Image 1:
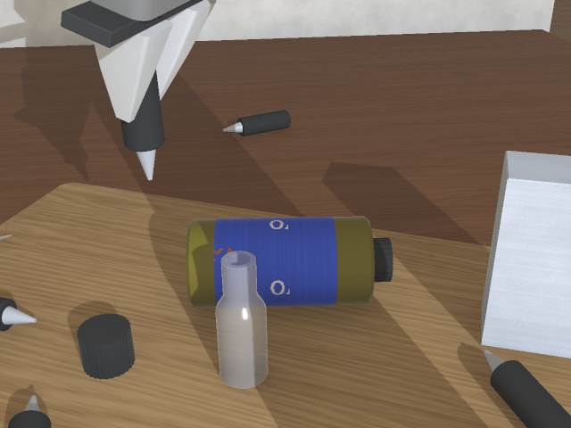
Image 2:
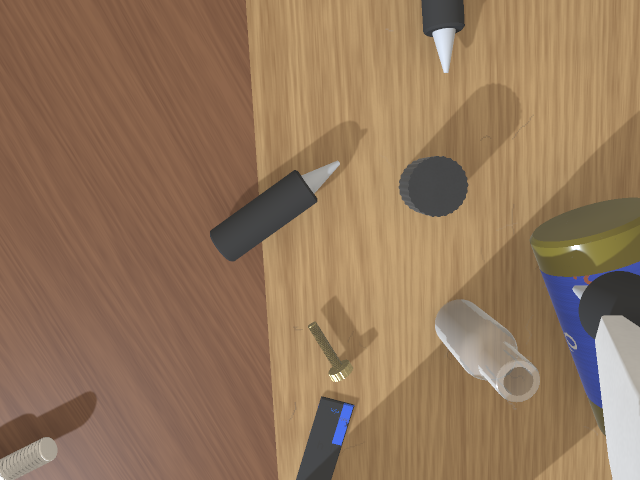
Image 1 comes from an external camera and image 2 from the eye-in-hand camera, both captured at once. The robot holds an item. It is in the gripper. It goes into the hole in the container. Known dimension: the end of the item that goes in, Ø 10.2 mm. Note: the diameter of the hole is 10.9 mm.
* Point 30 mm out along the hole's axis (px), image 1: (235, 201)
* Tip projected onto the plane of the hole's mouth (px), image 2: (520, 265)
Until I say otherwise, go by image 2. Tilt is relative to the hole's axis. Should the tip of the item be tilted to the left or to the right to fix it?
The tip should be tilted to the left.
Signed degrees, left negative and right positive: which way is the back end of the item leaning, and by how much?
-3.0°
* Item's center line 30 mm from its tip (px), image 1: (141, 118)
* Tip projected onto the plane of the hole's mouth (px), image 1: (157, 244)
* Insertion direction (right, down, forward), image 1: [0.01, 0.89, 0.46]
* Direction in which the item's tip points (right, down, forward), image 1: [0.02, 0.86, 0.51]
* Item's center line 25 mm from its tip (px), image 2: (633, 316)
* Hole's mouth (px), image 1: (238, 259)
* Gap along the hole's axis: 34.4 mm
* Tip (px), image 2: (576, 288)
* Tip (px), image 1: (150, 179)
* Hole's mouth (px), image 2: (518, 381)
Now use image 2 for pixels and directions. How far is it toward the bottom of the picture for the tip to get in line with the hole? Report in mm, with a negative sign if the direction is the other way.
42.6
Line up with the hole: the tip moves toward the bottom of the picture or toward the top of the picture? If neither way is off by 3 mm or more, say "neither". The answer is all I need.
Down
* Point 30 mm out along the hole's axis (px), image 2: (563, 425)
